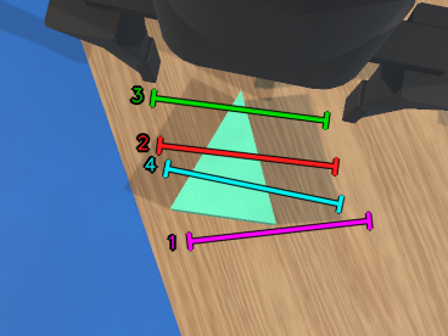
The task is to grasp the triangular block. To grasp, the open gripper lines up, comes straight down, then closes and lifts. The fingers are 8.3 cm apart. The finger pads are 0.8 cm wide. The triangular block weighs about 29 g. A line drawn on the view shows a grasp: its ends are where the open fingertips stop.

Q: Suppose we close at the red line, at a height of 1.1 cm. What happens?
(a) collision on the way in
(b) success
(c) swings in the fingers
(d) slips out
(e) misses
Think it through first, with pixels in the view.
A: Open fingertips: [159, 145] and [335, 166]
Way in: clear.
The fingers overlap it by 1.2 cm from their tips.
Width at the pads: 2.5 cm
Once gripped, the pads press on it about 20° from head-on.
Weight: about 29 g
Center of mass: [228, 175], 1.0 cm horizontally from the middle of where it's gripped
The pads can hold that.
Answer: b
